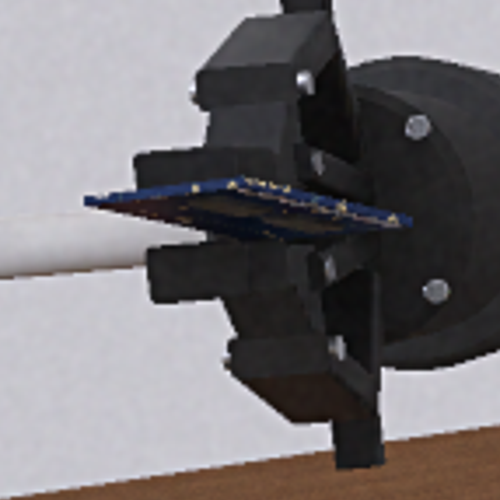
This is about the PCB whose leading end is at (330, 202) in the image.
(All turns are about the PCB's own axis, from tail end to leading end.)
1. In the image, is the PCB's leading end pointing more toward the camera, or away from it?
toward

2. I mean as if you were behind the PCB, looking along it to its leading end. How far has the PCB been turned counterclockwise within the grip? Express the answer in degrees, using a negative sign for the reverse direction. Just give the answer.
15.0
